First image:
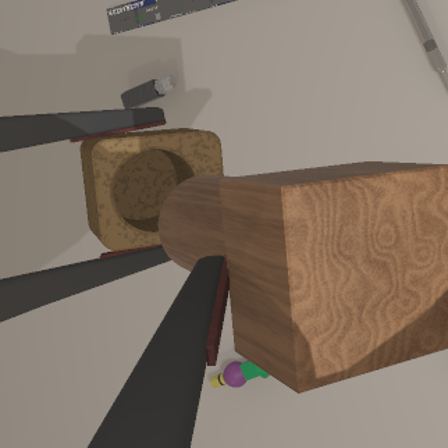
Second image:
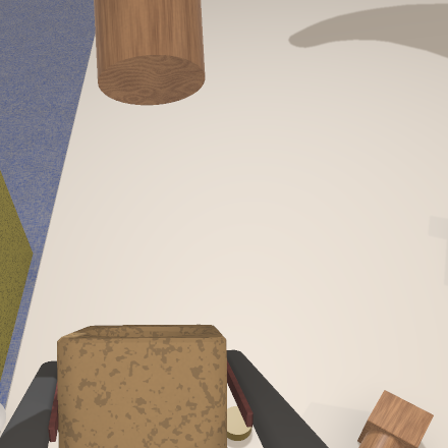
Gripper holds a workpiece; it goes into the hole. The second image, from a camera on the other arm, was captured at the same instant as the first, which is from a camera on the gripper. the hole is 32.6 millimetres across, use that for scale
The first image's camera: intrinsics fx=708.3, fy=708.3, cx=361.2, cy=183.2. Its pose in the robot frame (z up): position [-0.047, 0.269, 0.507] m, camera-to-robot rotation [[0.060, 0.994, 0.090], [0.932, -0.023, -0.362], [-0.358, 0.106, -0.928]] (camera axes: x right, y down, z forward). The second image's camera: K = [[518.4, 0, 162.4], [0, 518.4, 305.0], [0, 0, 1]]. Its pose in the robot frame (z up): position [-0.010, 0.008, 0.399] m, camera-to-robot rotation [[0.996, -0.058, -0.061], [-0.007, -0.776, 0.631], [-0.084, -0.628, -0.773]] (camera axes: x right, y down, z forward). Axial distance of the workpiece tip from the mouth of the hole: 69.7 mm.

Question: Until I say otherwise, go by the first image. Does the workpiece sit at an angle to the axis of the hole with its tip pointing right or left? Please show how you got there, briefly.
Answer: Tip at (207, 223)
50 mm back along its center line: (278, 243)
If it were straight, that would be at (266, 255)
The difference has a component of 11.9 px right
At about 3.91 px/mm, that's 11.9 / 3.91 = 3.0 mm
Its back end leans asin(3.0 / 50) = 3° that way, so its tip points left
So: Left
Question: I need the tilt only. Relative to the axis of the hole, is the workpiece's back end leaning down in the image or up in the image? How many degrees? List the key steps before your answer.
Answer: Tip at (207, 223)
50 mm back along its center line: (278, 243)
If it were straight, that would be at (266, 255)
The difference has a component of 10.0 px up in the image
At about 4.07 px/mm, that's 10.0 / 4.07 = 2.5 mm
Its back end leans asin(2.5 / 50) = 3° that way, so its tip points down in the image
So: 3° up
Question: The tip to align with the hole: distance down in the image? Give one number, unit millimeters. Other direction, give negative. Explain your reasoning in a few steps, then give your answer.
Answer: Tip at (207, 223), hole at (157, 191)
Gap along the axis ≈ 69.7 mm
Pushed straight in, it lands at (156, 196)
Its miss has a component of 5.4 px down in the image
Scale that way ≈ 2.56 px/mm
Offset = 5.4 / 2.56 = 2.1 mm
So: -2.1
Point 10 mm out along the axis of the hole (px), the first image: (163, 194)
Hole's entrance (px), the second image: (146, 331)
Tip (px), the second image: (151, 82)
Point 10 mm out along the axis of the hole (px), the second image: (146, 296)
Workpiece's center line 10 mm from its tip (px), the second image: (149, 47)
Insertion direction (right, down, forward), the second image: [0.01, 1.00, 0.03]
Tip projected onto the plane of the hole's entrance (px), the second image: (154, 331)
